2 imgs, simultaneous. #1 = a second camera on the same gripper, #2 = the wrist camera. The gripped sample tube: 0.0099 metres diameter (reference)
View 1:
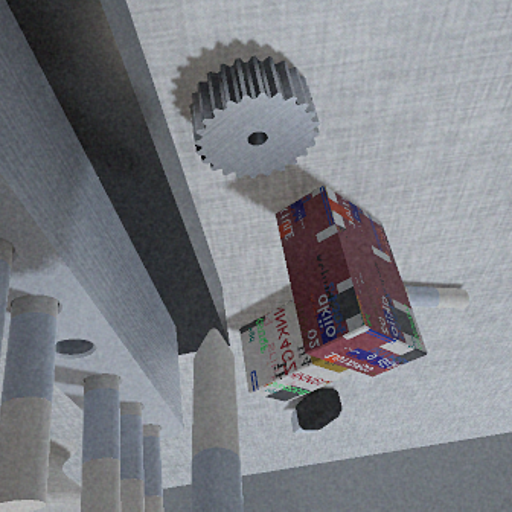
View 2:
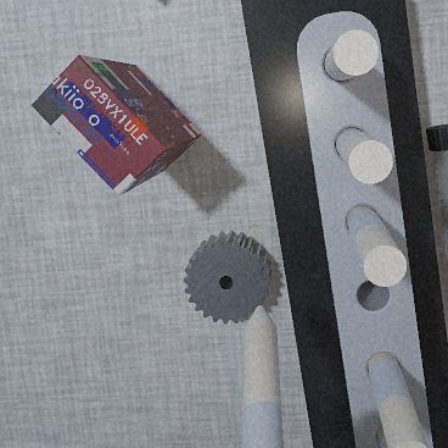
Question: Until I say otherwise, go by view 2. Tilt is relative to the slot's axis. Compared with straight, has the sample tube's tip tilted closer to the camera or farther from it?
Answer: Closer to the camera.
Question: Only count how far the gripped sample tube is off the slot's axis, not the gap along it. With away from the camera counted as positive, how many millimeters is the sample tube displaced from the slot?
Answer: 0.8 mm
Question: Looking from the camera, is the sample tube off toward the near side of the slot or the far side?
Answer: Far side
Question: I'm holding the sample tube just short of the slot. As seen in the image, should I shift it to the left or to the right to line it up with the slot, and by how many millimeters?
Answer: To the right, 36.3 mm
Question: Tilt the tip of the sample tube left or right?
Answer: Right
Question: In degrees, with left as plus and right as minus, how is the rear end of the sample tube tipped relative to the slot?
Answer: -3°
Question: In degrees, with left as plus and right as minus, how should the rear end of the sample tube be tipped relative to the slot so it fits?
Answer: +3°
